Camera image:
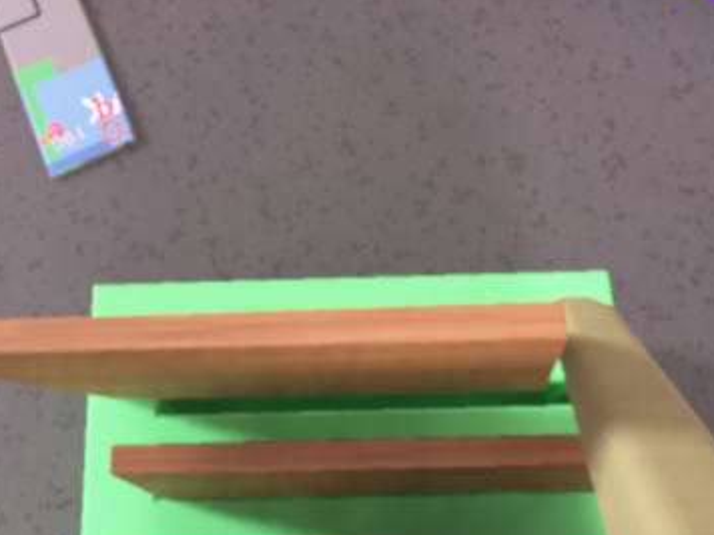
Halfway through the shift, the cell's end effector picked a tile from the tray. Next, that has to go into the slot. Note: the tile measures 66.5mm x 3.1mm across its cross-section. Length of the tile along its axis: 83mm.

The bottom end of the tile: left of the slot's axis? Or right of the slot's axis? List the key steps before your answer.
Leading end at (323, 384), slot at (369, 397)
Gap along the axis ≈ 5.1 mm
Pushed straight in, it lands at (323, 388)
Its miss has a component of 46.0 px left
Scale that way ≈ 6.35 px/mm
Offset = 46.0 / 6.35 = 7.2 mm
=> Left
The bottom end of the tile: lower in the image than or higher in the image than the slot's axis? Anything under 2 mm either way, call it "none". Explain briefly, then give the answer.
Leading end at (323, 384), slot at (369, 397)
Gap along the axis ≈ 5.1 mm
Pushed straight in, it lands at (323, 388)
Its miss has a component of 9.7 px up in the image
Scale that way ≈ 6.95 px/mm
Offset = 9.7 / 6.95 = 1.4 mm
=> none
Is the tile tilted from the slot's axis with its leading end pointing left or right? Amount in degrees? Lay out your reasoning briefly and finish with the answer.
Leading end at (323, 384)
50 mm back along its center line: (265, 358)
If it were straight, that would be at (325, 327)
The difference has a component of 61.6 px left
At about 8.45 px/mm, that's 61.6 / 8.45 = 7.3 mm
Its top leans asin(7.3 / 50) = 8° that way, so its leading end points right
=> 8 degrees right
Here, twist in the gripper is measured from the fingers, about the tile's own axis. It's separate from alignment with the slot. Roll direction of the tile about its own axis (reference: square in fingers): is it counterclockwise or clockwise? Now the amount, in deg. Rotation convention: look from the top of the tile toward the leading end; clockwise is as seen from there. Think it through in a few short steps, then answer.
Across its leading end, its midline runs from (322, 373) to (323, 395)
Square in the fingers, that would run from (323, 373) to (323, 395)
So it's rolled about 1° counterclockwise
=> 1 degree counterclockwise
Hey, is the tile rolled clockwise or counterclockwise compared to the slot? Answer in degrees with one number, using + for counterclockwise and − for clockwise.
-1
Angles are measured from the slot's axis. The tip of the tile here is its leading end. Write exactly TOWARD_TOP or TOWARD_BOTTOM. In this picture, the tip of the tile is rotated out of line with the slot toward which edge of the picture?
TOWARD_TOP
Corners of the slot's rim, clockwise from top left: (158, 390), (582, 380), (585, 404), (157, 415)
